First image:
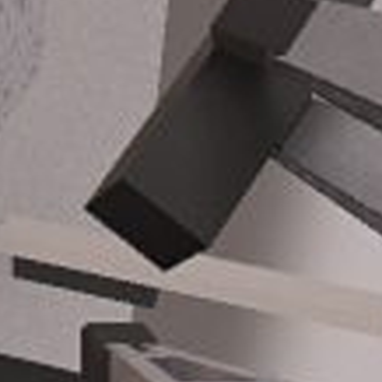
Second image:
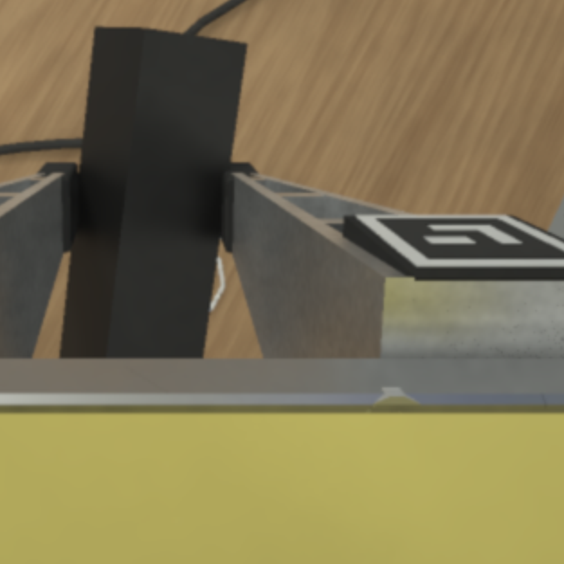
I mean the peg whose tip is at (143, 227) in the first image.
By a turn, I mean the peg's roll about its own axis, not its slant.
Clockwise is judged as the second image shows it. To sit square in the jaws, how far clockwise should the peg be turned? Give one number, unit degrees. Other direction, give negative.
28.0

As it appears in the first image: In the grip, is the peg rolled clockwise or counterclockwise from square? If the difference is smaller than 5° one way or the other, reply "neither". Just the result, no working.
clockwise

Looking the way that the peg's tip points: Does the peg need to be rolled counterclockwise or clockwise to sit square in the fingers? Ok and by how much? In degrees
clockwise, 28.0°

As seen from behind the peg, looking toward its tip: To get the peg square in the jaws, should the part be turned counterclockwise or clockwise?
clockwise
